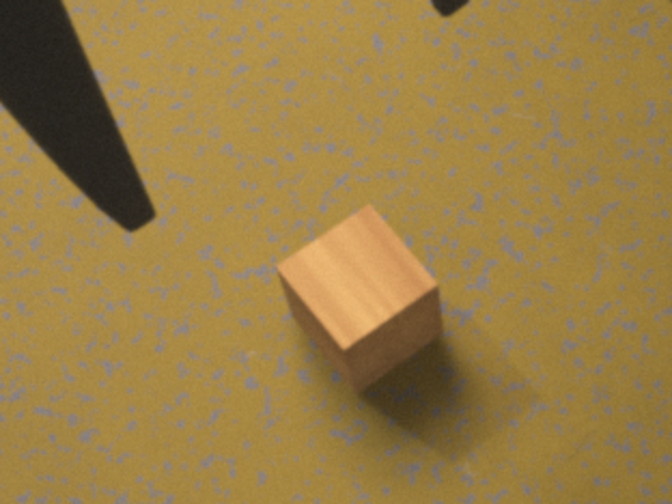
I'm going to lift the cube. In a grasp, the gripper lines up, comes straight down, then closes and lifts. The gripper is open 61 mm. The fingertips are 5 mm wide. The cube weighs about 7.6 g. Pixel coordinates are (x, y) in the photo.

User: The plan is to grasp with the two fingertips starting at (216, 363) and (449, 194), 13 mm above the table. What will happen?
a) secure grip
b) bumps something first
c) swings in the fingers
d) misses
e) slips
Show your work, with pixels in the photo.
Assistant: Way in: clear.
The fingers overlap it by 10 mm from their tips.
Width at the pads: 22 mm
Once gripped, the pads press on it head-on.
Weight: about 7.6 g
Center of mass: (362, 300), 7 mm horizontally from the middle of where it's gripped
The pads can hold that.
Answer: a
